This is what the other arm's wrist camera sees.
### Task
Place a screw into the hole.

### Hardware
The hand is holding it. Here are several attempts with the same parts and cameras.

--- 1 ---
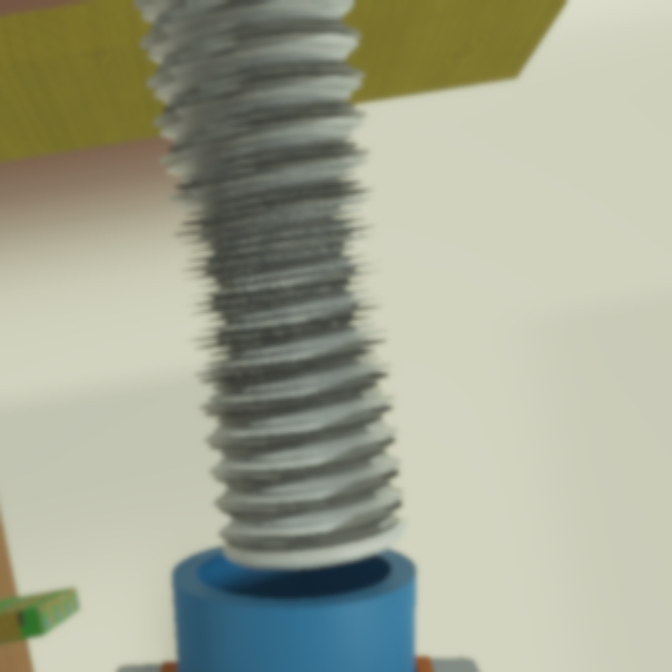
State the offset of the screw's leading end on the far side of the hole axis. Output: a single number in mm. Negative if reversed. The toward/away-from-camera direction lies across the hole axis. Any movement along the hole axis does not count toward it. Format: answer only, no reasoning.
-0.4
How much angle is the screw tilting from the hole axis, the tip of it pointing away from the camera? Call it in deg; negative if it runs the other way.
-2.2
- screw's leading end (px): (315, 544)

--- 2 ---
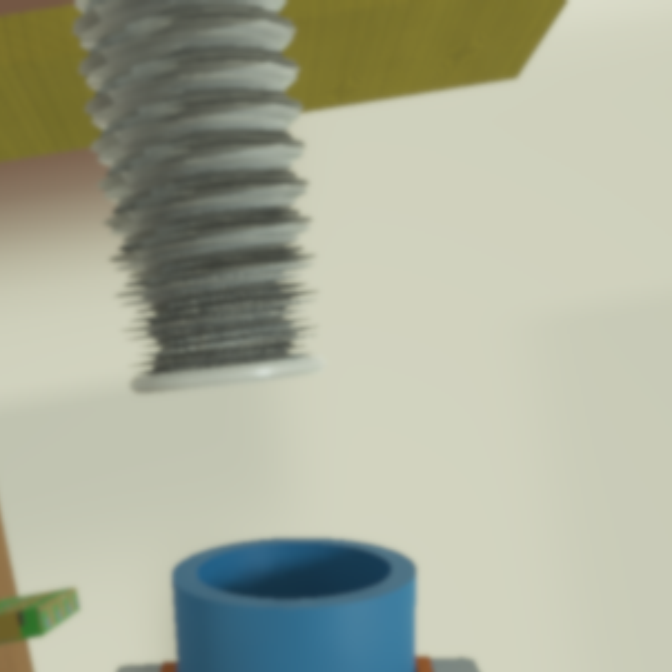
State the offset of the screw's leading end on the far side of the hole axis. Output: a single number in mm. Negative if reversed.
-1.4
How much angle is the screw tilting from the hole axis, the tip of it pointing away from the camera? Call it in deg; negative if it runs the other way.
-5.5
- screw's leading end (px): (229, 382)

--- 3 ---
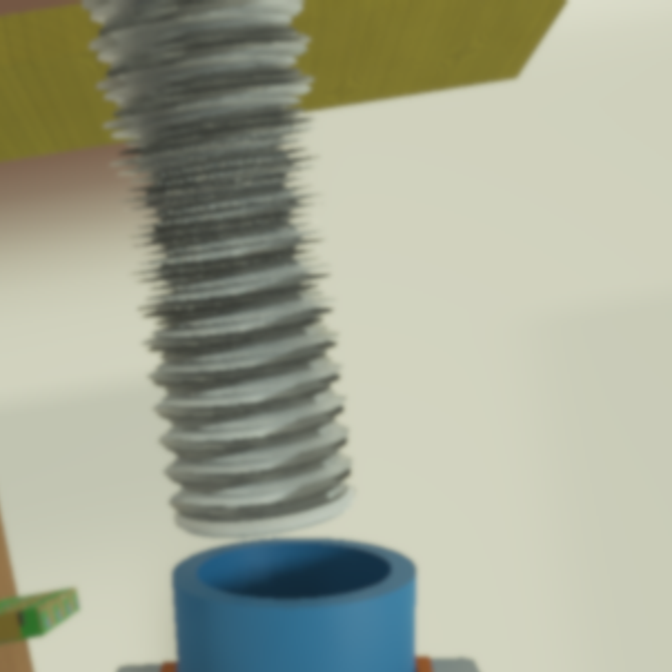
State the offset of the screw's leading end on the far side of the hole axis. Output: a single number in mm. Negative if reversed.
+2.0
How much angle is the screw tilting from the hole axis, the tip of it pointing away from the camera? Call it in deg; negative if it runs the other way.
+0.9
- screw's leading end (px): (265, 512)

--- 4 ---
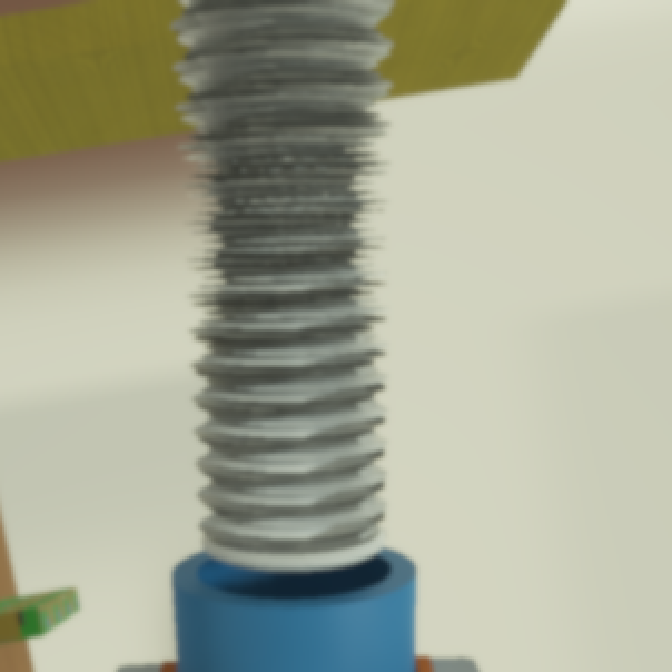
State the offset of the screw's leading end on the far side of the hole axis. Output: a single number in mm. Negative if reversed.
0.0
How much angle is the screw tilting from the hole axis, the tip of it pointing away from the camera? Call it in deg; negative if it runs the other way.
0.0
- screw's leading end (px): (293, 546)

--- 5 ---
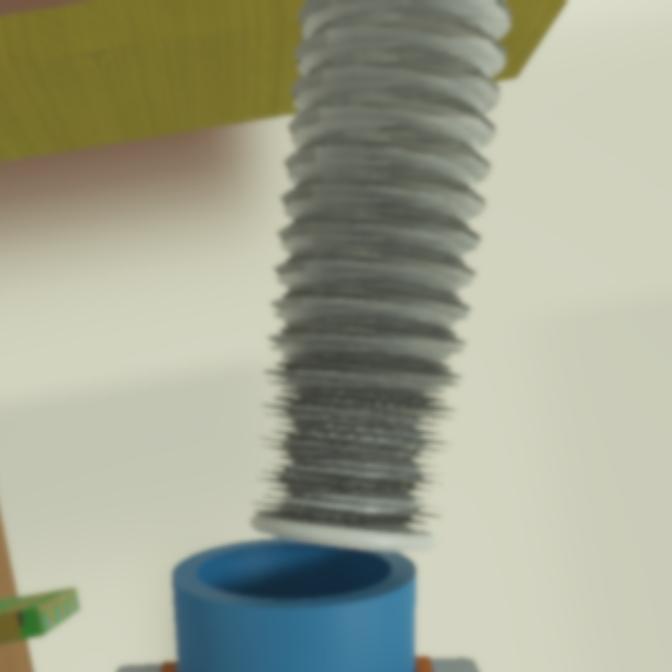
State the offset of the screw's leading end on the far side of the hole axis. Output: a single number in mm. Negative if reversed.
-3.5
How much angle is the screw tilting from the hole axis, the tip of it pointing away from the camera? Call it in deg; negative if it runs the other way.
-11.2
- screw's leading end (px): (343, 539)

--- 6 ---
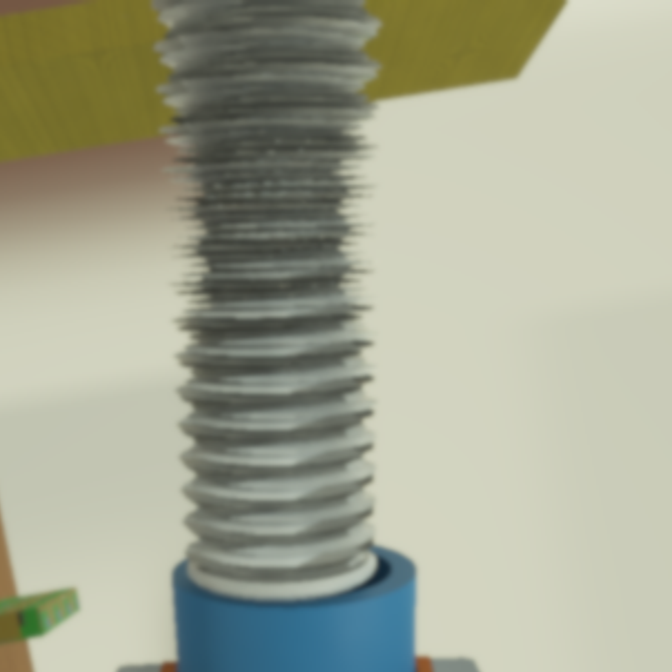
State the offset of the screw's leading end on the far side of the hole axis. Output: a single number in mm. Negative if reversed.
-2.7
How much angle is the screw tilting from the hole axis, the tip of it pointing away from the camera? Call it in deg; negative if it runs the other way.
0.0
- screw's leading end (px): (281, 572)

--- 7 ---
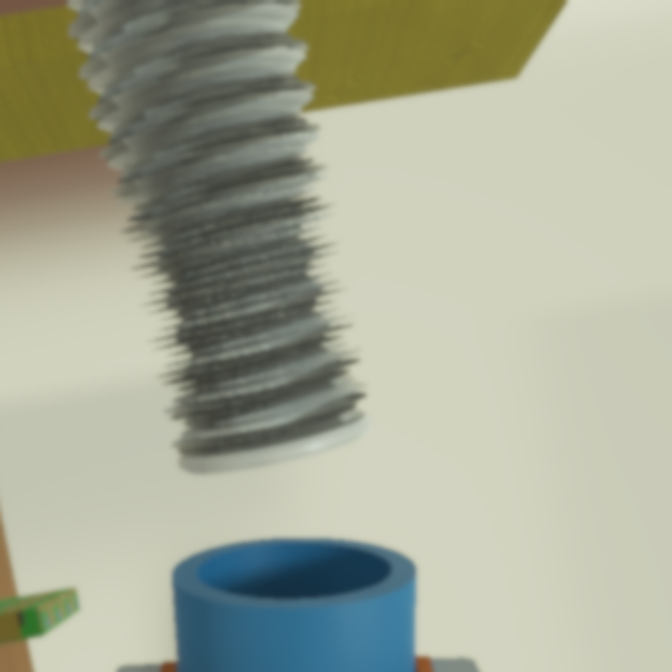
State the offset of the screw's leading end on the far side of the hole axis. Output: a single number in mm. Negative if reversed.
-5.3
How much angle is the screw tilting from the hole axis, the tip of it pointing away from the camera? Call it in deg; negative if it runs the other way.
-2.6
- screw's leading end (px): (277, 449)

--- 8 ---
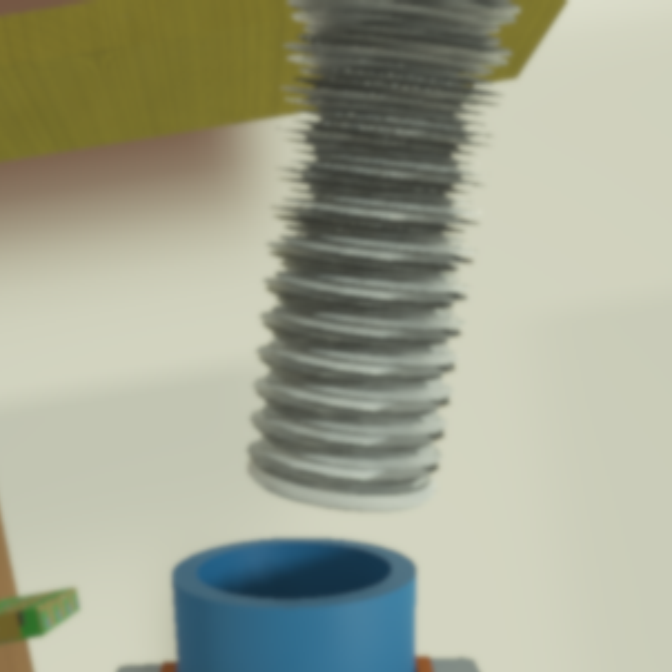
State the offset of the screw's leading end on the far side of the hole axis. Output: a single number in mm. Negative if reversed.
-0.9
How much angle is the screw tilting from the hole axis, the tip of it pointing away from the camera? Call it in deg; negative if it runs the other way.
+3.9
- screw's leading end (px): (340, 483)
